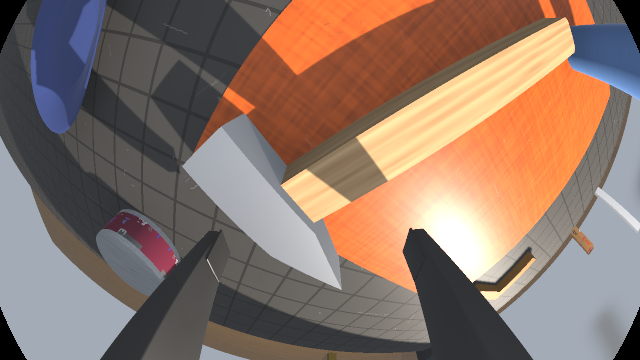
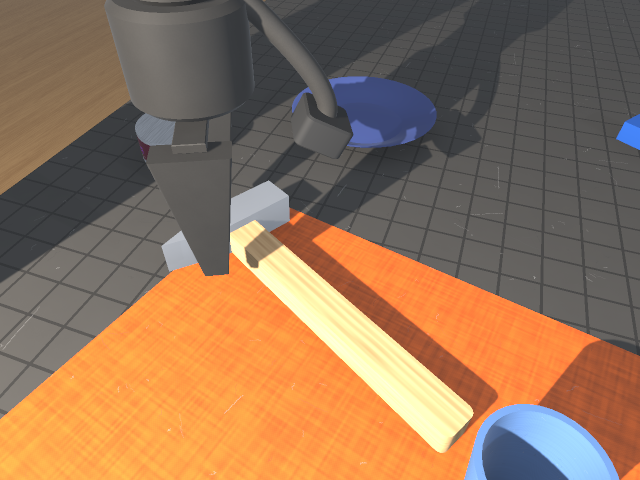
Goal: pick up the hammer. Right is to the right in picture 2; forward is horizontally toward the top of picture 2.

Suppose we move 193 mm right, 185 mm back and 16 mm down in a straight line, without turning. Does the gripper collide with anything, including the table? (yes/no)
yes
